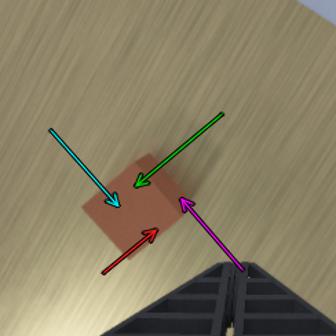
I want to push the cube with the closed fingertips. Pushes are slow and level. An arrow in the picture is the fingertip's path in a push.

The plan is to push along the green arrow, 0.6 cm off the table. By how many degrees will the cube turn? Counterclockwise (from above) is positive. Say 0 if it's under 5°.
50
